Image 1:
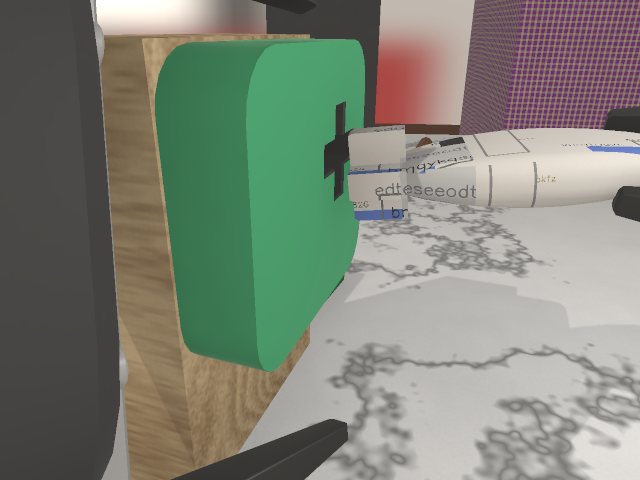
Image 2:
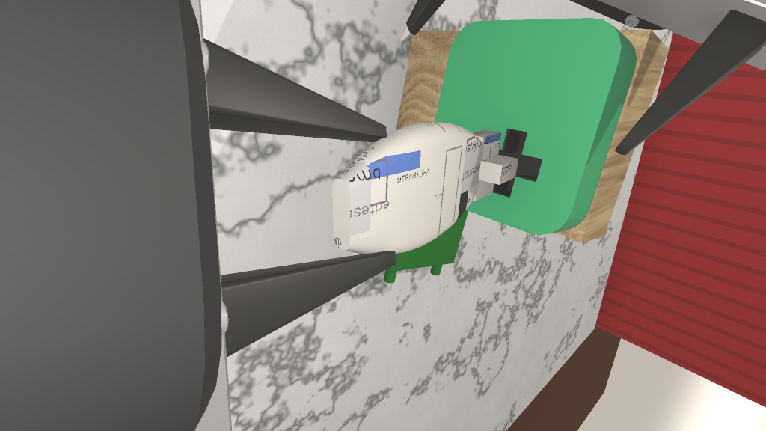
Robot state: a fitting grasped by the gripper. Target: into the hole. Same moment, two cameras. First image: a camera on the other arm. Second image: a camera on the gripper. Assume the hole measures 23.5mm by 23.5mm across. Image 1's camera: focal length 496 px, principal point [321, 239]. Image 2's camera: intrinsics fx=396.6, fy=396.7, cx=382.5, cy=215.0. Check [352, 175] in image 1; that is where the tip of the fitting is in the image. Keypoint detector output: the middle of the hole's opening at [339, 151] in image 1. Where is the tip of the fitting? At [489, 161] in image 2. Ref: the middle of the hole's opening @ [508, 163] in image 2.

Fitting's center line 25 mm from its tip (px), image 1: [449, 169]
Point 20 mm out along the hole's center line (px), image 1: [416, 158]
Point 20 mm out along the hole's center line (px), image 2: [479, 160]
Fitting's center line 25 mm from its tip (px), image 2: [454, 174]
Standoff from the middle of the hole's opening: 0.34 cm
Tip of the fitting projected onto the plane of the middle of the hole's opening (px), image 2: [493, 161]
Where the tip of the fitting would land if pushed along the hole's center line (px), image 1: [340, 174]

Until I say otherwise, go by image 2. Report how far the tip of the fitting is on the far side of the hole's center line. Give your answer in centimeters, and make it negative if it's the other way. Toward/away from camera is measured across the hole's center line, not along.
0.63

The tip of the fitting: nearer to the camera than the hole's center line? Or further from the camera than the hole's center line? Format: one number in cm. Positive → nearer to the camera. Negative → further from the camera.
-0.63

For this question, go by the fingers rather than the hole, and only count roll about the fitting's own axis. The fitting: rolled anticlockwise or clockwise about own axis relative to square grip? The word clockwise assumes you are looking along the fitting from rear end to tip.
Clockwise
